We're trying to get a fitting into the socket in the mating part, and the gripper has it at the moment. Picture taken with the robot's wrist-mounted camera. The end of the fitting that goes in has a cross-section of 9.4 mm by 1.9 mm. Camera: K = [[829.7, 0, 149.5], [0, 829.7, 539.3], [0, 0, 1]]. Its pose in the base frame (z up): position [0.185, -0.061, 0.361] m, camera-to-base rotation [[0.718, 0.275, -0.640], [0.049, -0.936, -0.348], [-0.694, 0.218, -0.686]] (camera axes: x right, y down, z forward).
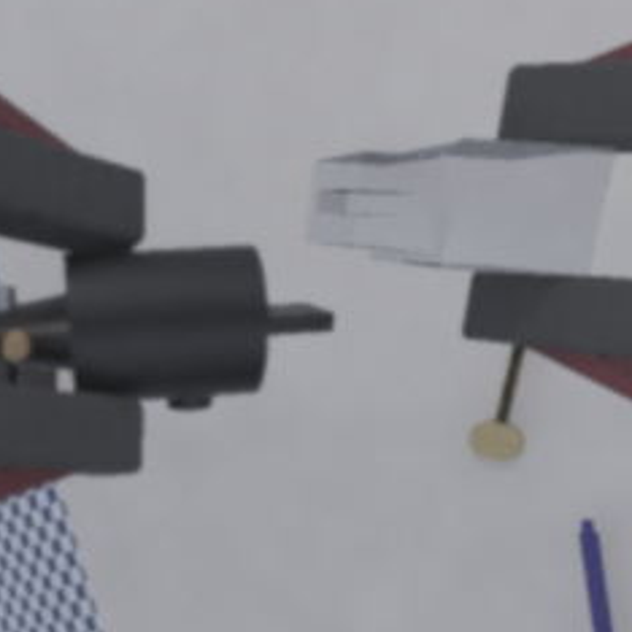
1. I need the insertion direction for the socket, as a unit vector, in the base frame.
[0.64, 0.00, -0.77]
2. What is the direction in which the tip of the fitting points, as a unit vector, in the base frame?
[0.64, 0.10, -0.77]
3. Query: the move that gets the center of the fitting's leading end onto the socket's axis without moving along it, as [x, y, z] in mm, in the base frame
[-3.6, 11.1, -2.9]
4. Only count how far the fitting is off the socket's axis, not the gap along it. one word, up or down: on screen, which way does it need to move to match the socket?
up
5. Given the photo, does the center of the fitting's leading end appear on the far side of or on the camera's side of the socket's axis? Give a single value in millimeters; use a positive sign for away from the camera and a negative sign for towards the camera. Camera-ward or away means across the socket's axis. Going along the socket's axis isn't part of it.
-4.4
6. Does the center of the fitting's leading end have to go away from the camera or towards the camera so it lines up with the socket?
away
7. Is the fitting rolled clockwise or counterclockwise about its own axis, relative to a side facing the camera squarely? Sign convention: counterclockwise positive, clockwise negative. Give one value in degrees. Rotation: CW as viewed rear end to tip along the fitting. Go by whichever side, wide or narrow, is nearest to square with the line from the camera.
-7.7
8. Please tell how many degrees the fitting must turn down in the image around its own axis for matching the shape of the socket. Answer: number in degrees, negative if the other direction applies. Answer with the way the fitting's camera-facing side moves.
-0.4
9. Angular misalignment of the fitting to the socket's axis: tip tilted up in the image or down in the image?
up
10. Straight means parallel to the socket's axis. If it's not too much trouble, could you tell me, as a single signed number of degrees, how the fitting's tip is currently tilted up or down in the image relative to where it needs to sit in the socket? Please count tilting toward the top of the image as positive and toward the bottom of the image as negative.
+5.5°
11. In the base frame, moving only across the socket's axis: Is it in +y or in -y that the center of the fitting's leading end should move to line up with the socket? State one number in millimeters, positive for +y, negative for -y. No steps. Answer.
11.1
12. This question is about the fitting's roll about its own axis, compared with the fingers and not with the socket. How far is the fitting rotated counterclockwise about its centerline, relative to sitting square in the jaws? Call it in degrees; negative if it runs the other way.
-21.2
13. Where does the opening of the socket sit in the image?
[331, 201]
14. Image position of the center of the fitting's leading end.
[320, 316]
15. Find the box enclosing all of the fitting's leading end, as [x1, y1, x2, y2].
[307, 302, 334, 331]
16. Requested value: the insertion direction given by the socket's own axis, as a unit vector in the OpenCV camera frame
[0.99, 0.01, 0.12]
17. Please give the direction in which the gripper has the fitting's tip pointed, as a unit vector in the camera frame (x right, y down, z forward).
[0.99, -0.08, 0.08]
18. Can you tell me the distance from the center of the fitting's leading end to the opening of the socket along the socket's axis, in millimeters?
1.2
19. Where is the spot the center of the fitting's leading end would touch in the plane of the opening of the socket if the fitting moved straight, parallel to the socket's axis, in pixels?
[331, 316]
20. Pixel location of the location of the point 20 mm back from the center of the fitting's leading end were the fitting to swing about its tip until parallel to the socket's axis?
[125, 308]
